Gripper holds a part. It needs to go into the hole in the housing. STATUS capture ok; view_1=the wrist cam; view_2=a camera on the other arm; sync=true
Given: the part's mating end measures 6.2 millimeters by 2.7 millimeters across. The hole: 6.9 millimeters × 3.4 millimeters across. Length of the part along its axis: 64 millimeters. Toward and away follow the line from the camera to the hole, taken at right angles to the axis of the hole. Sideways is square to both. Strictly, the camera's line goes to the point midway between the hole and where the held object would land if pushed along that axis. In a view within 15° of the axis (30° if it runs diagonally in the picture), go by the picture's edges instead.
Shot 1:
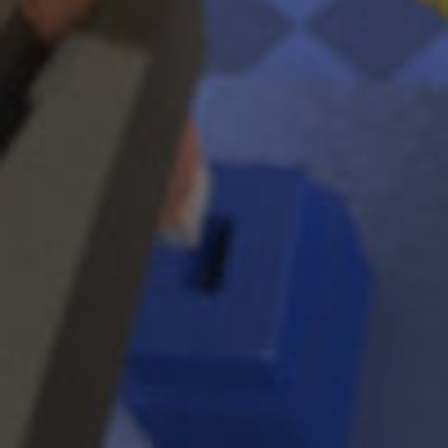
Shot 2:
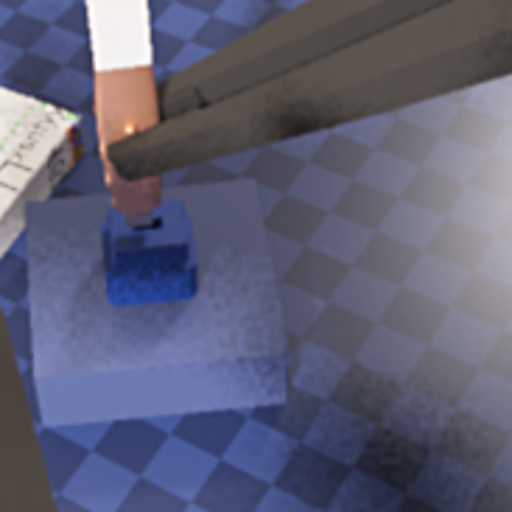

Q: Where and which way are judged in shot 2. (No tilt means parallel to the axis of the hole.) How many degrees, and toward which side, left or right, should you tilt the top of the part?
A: 1.7 degrees, right

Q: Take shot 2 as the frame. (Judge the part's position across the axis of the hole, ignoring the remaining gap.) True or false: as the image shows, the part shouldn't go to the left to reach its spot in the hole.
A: True

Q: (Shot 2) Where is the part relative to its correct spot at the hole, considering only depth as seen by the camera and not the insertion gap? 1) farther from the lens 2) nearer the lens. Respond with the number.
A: 2

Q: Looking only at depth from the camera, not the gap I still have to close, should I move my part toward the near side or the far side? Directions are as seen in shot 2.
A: Toward the far side.

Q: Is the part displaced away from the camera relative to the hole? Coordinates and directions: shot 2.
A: No
